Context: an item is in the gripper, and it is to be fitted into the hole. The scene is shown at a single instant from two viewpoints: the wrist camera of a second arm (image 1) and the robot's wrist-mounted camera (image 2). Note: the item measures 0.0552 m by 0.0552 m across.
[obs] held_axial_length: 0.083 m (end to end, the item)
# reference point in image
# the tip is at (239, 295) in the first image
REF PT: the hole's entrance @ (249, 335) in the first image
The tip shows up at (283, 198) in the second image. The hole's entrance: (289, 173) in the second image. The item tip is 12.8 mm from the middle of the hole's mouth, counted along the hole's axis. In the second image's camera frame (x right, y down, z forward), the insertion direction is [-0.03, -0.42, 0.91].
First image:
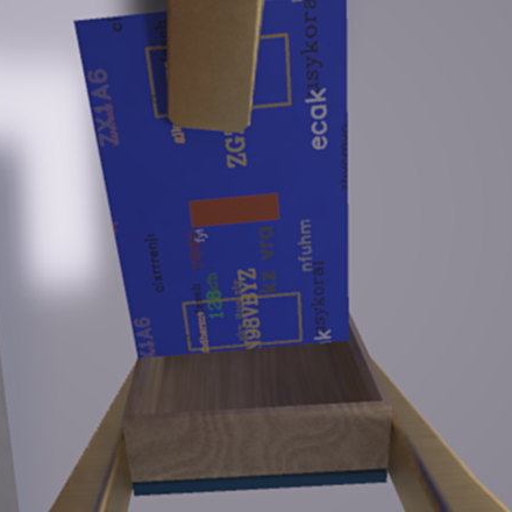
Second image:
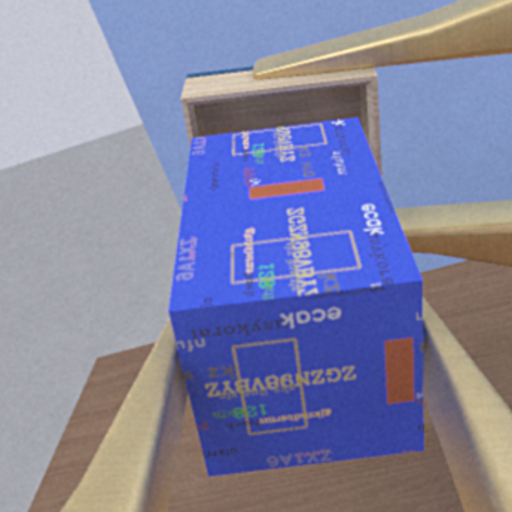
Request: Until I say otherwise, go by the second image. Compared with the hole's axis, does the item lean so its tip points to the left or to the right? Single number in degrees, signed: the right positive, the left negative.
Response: -0.9

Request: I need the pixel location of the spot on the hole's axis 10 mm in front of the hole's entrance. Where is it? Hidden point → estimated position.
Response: (290, 187)

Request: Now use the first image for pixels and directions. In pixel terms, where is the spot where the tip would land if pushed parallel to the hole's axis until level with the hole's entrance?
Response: (241, 330)

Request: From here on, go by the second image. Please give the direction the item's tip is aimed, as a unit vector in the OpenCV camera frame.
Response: [-0.05, -0.45, 0.89]

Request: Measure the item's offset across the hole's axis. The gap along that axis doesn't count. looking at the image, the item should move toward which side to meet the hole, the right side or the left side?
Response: the right side

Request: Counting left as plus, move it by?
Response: -3 mm

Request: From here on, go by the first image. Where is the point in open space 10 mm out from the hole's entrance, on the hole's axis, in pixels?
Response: (247, 307)

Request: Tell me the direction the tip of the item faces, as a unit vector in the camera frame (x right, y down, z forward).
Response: [0.09, 0.93, 0.36]

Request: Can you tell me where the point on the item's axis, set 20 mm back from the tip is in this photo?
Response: (233, 236)

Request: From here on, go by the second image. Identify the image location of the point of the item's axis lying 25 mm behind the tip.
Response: (288, 240)

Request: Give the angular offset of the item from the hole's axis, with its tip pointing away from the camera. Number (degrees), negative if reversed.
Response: -2.0

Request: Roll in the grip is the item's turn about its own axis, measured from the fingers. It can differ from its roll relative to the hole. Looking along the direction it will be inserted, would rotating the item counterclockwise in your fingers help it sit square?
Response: No

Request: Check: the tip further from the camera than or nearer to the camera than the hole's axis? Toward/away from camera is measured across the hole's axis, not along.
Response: Further

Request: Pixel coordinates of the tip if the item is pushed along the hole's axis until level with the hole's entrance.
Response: (281, 180)

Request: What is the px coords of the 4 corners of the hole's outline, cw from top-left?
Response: (193, 107), (367, 86), (375, 233), (219, 251)

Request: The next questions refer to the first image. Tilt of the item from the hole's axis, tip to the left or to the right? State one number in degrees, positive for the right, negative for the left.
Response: 2.0

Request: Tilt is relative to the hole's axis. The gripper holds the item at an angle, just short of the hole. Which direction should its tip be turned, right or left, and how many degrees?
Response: Left, 2.0 degrees

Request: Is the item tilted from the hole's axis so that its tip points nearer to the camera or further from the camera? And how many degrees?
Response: 0.9 deg further

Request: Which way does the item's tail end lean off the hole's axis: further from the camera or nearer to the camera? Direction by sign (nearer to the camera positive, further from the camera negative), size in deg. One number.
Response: 0.9
